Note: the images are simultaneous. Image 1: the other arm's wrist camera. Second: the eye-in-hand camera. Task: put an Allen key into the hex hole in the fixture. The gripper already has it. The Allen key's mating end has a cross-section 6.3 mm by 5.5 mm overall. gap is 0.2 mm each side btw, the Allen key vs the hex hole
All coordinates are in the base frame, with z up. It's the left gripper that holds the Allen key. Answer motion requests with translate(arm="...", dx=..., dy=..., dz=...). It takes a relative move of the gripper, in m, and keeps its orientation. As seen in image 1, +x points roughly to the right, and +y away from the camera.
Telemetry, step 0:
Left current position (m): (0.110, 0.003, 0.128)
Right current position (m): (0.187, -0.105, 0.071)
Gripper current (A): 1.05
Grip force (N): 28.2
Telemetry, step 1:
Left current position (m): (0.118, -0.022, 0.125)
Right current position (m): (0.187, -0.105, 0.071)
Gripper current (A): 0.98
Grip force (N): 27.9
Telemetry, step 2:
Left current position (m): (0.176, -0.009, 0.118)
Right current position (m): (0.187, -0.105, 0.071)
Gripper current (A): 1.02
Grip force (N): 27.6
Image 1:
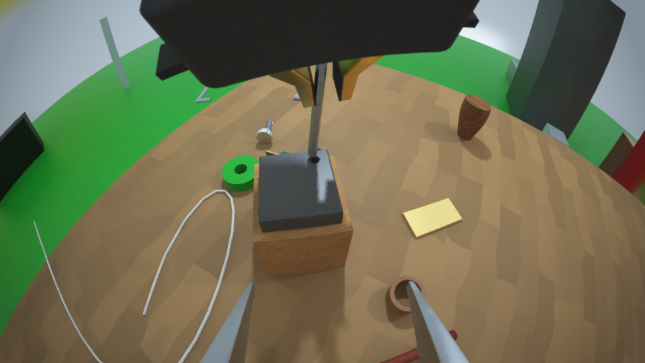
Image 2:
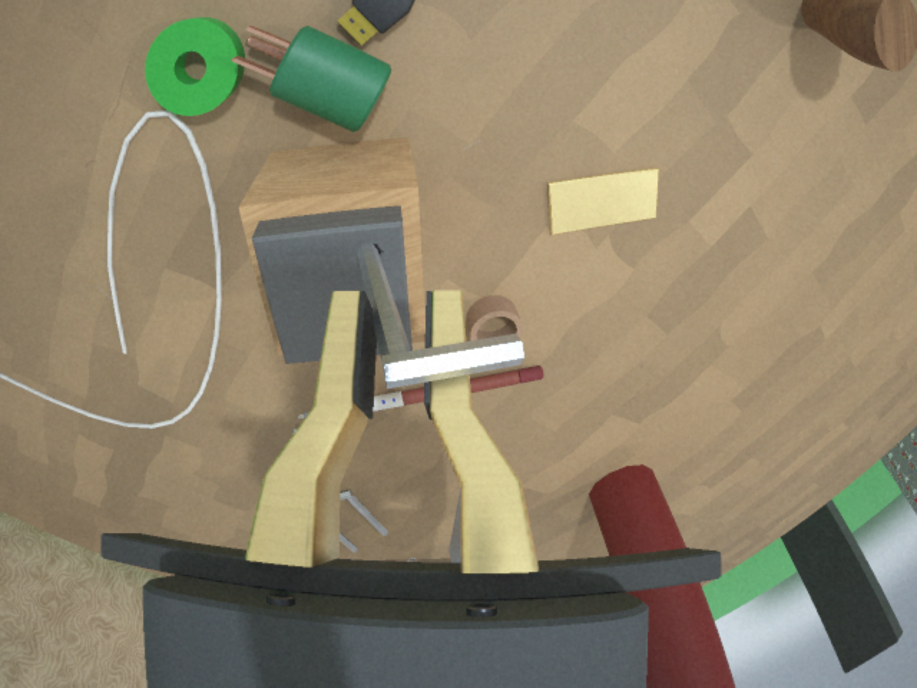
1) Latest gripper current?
1.02 A
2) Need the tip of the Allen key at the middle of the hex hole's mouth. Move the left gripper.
translate(arm="left", dx=0.002, dy=-0.002, dz=-0.002)
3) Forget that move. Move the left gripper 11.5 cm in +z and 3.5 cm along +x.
translate(arm="left", dx=0.035, dy=0.000, dz=0.115)
